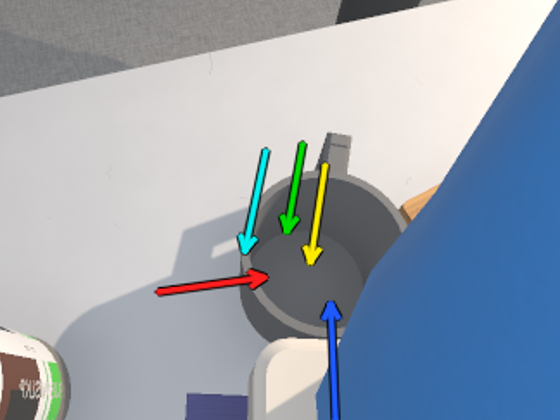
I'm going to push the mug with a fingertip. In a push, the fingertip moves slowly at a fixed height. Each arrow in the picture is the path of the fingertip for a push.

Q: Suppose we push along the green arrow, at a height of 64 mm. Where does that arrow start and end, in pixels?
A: From (302, 144) to (287, 231)

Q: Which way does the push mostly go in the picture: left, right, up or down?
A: down

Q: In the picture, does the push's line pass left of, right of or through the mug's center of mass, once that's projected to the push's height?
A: Left of it

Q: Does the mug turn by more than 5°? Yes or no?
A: Yes
